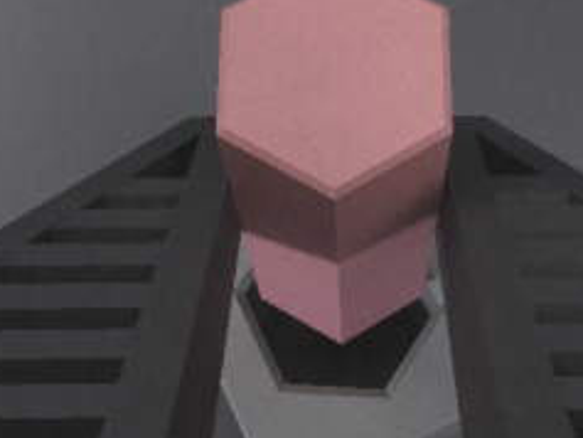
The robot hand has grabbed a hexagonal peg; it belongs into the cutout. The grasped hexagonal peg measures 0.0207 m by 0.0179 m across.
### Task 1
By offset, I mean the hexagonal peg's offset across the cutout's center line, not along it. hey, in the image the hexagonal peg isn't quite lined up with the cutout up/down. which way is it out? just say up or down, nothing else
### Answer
up
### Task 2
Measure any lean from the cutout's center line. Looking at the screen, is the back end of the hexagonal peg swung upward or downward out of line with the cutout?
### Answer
upward
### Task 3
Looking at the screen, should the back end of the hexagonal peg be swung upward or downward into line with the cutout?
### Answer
downward
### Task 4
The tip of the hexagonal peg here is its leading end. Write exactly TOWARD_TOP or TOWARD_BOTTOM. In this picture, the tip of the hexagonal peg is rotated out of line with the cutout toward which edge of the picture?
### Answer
TOWARD_BOTTOM
